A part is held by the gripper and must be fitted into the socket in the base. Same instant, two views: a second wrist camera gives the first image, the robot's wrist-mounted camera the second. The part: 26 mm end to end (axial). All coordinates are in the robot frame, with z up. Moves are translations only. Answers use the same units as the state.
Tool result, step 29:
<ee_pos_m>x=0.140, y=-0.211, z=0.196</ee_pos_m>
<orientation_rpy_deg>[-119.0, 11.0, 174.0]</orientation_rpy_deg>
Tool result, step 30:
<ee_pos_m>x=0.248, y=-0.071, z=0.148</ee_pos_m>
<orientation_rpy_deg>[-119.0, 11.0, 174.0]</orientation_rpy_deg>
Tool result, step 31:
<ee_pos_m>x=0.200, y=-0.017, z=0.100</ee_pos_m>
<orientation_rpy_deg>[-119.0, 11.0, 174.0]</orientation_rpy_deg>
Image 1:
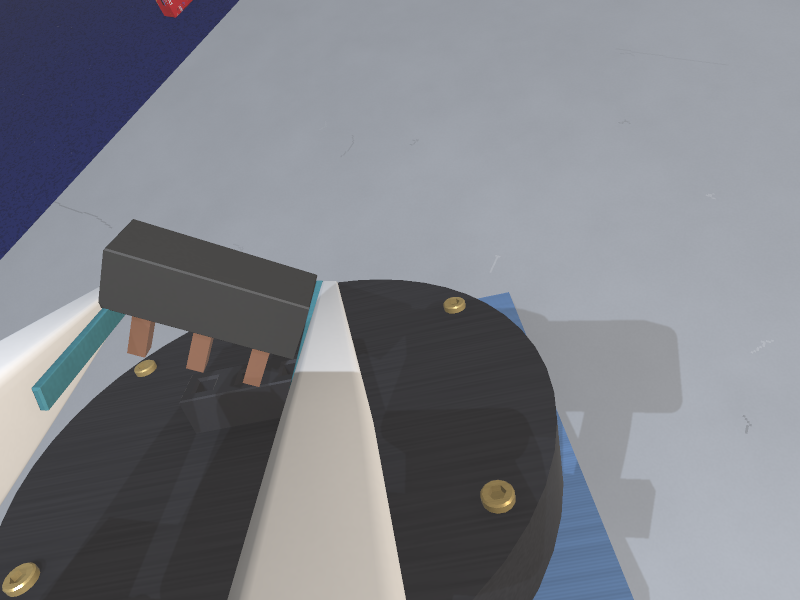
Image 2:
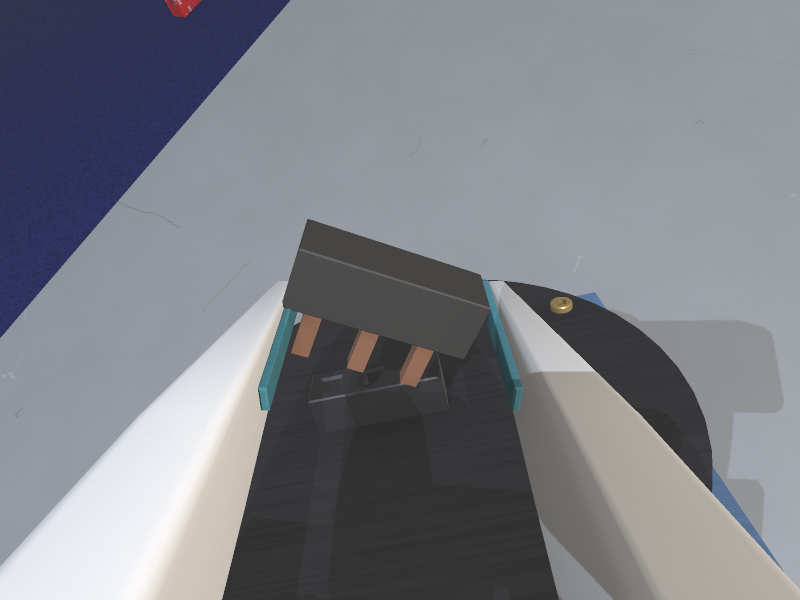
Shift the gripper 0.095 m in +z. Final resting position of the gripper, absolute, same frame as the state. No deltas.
x=0.200, y=-0.017, z=0.195
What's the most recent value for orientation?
[-119.0, 11.0, 174.0]
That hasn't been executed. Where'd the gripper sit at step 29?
x=0.140, y=-0.211, z=0.196
